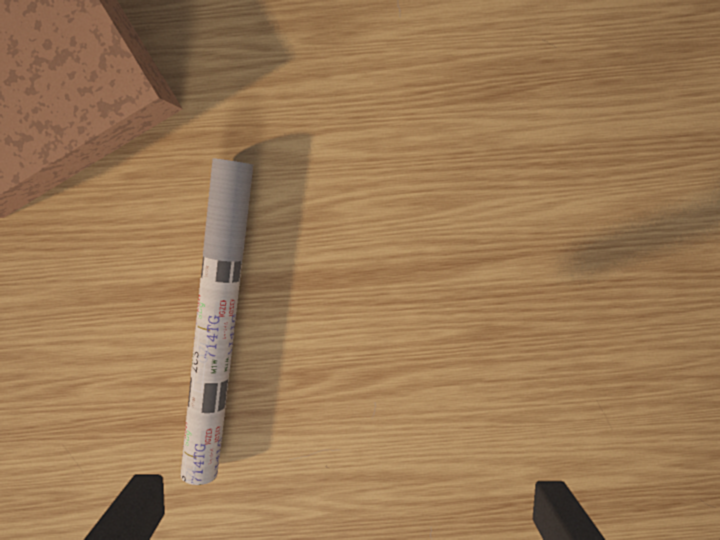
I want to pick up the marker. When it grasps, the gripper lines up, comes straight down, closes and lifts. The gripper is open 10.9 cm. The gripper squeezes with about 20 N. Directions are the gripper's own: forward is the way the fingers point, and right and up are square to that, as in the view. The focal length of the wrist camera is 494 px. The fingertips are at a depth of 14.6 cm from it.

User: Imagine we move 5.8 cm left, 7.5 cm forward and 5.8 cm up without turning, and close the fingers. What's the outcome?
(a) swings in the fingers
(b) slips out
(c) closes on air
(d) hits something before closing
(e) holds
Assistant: e
